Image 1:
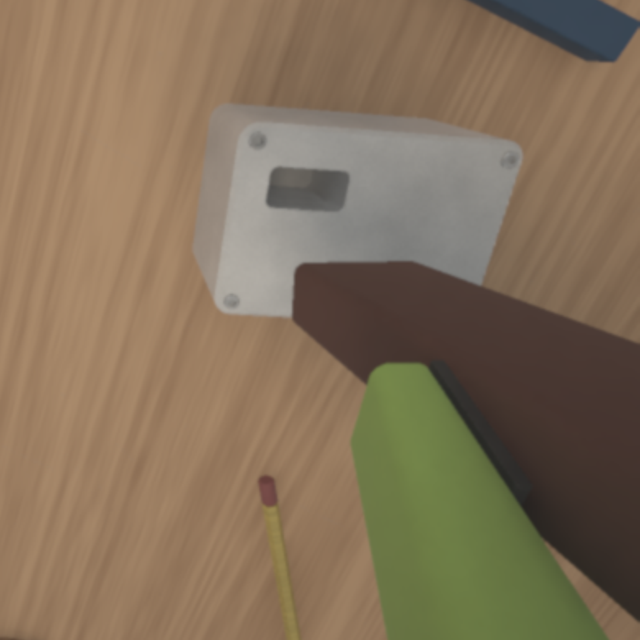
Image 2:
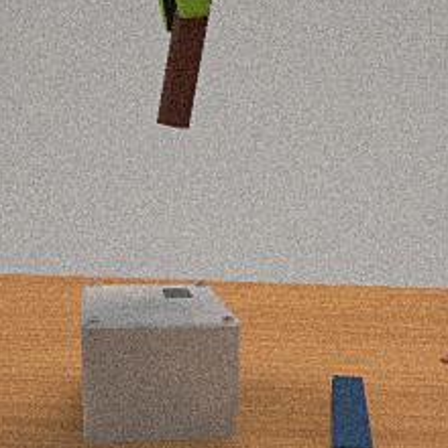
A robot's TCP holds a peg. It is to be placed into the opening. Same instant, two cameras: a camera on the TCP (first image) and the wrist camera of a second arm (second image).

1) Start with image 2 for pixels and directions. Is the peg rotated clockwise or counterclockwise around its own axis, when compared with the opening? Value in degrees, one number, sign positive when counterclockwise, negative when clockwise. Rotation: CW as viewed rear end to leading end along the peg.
4
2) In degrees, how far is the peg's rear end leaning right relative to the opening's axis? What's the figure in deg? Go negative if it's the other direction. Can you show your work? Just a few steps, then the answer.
Leading end at (172, 125)
30 mm back along its center line: (183, 59)
If it were straight, that would be at (172, 57)
The difference has a component of 11.2 px right
At about 2.16 px/mm, that's 11.2 / 2.16 = 5.2 mm
Its rear end leans asin(5.2 / 30) = 10° that way, so its leading end points left
=> 10
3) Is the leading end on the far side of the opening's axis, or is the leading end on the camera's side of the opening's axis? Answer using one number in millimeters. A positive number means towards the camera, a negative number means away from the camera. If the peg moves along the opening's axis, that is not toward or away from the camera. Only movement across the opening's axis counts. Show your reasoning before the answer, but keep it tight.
Image 2: leading end at (172, 125), opening at (177, 292)
Image 1: leading end at (356, 293), opening at (308, 190)
Let g be the gap along the axis, d the offset away from image 2's camera, and s the offset to the right in image 2
s ≈ -3.0 mm
In image 2 it looks 79.6 mm out along the axis: 0.98 g + 0.19 d = 79.6
In image 1 it looks 19.2 mm out along the axis: 0.41 g - 0.83 d - 0.38 s = 19.2
Solving: g = 78.0 mm, d = 16.8 mm
=> -16.8
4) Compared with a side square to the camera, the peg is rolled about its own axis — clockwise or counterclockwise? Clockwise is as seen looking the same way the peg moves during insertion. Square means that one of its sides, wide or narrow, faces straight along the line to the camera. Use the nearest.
Counterclockwise
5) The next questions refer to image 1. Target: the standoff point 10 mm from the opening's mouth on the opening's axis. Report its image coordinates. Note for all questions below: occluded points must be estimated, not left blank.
(319, 198)
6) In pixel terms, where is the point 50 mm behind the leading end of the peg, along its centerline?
(566, 412)
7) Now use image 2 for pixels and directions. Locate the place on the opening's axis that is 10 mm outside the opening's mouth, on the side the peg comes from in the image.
(177, 272)
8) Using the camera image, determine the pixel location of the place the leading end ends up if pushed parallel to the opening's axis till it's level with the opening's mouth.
(171, 286)
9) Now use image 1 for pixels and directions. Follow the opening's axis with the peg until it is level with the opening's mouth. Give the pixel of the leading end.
(253, 190)
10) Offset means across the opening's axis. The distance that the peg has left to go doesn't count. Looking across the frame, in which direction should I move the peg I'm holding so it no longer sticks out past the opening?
To the right.
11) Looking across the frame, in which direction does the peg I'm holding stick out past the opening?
To the left.
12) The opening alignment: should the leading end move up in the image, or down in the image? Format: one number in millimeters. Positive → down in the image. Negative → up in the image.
0.1
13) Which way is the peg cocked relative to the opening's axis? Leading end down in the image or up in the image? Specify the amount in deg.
Down, 10°
